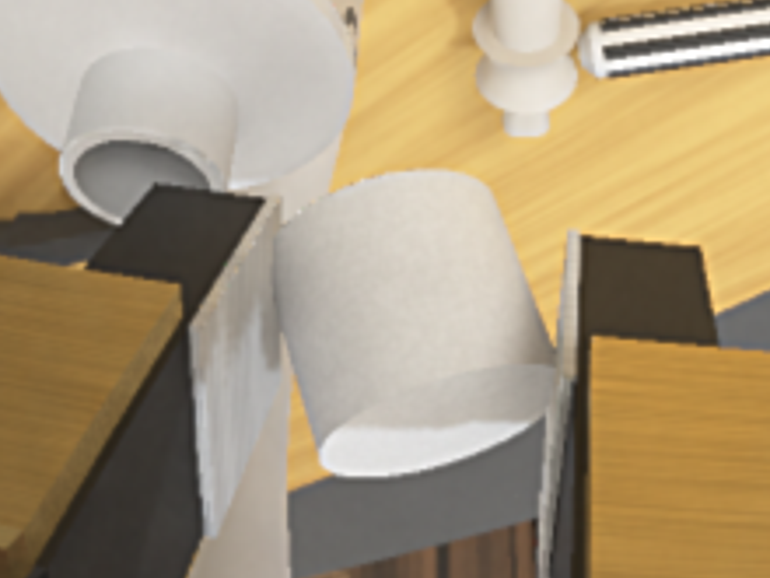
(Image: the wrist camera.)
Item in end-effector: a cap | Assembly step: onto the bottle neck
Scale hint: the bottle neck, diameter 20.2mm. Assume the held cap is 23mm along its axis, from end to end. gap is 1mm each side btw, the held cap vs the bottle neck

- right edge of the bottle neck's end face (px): (223, 196)
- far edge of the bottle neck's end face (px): (142, 230)

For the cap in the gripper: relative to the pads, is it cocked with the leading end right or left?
left

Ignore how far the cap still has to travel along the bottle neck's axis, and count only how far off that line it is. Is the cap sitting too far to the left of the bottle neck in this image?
No

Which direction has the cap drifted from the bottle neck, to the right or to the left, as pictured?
It has drifted to the right.
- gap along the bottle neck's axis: 6 mm
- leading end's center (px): (381, 237)

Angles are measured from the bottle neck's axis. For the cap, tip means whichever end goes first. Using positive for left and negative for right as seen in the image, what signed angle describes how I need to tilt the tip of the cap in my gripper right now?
-19°

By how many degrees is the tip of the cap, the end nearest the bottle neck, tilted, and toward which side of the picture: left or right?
19° to the left
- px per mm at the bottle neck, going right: 8.5
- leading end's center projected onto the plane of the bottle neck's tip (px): (383, 192)
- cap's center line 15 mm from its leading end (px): (421, 357)
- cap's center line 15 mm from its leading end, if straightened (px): (376, 357)
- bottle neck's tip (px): (142, 184)
